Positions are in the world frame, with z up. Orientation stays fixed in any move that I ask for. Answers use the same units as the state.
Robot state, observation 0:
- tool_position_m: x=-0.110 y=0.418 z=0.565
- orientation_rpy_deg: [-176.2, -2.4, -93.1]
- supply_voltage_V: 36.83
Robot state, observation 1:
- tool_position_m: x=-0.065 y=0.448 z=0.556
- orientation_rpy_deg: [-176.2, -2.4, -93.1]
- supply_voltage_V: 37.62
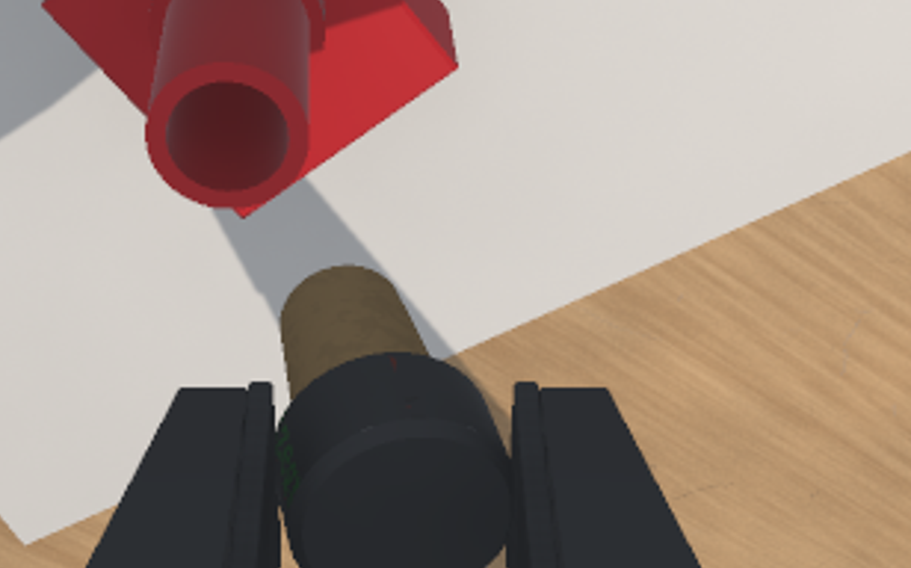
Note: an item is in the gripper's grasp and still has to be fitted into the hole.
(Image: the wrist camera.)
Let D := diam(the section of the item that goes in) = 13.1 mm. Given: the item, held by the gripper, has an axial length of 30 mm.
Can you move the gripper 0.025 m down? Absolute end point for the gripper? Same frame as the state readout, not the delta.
x=-0.065 y=0.448 z=0.531
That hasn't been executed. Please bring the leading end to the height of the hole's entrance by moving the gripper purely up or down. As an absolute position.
x=-0.065 y=0.448 z=0.516
